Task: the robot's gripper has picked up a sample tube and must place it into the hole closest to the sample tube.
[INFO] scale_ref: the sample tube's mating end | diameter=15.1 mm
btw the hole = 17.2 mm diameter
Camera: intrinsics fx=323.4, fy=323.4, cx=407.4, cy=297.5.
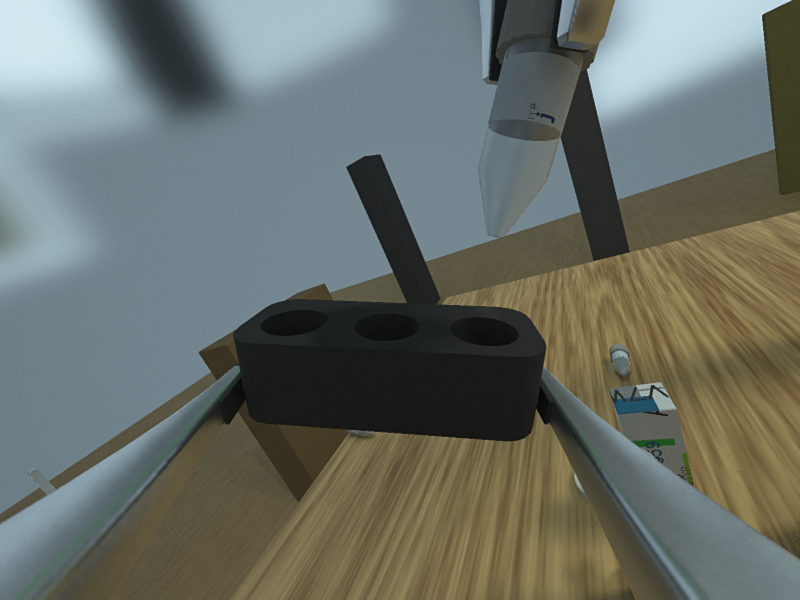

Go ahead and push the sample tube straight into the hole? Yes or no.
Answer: No. Swing the sample tube's rear end 9.4° to the left and 6.0° toward the viewer, pivoting on its tip. Then slide it straight in.
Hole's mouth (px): x=483, y=330
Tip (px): x=495, y=236
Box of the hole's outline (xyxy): [450, 317, 518, 346]
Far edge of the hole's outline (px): x=485, y=317
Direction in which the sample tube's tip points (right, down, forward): [-0.19, 0.94, 0.28]
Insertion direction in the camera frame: [-0.01, 0.94, 0.34]
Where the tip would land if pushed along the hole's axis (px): x=486, y=330
